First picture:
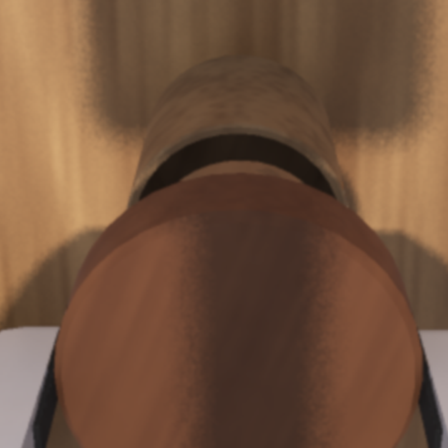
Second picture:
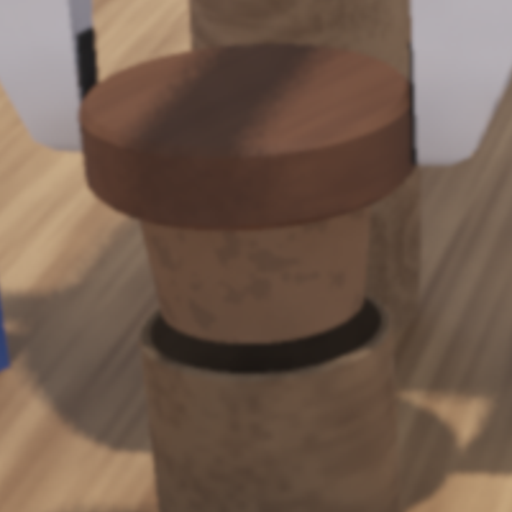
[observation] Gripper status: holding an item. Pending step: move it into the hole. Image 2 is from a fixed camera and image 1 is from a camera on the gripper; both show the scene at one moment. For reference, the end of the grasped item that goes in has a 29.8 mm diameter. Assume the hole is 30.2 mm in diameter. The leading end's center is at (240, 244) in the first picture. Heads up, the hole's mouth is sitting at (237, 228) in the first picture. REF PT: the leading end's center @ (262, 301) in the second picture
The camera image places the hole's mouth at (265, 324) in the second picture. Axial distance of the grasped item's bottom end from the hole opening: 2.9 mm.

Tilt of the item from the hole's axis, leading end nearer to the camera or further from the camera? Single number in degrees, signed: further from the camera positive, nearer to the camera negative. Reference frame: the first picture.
0
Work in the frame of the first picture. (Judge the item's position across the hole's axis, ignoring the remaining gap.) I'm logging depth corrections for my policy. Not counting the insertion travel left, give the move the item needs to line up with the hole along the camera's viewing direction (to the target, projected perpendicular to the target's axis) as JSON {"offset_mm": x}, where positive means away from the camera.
{"offset_mm": -0.9}
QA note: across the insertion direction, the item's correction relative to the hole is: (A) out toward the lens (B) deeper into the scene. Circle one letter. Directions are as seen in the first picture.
A
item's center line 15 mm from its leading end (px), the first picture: (239, 309)
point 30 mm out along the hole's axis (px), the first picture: (235, 369)
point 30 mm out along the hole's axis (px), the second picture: (247, 101)
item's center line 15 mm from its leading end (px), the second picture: (253, 191)
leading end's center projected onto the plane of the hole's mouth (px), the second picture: (264, 321)
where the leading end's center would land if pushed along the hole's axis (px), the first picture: (240, 234)
